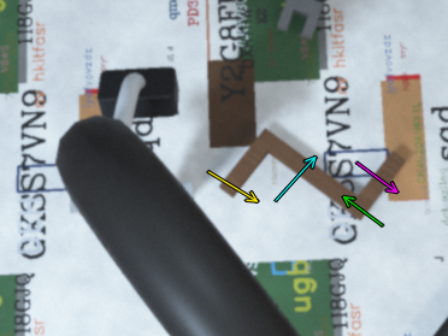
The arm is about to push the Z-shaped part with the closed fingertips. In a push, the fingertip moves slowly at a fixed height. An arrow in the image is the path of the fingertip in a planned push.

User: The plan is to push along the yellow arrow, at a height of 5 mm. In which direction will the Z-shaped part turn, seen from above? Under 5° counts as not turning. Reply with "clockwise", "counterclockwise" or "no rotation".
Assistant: counterclockwise
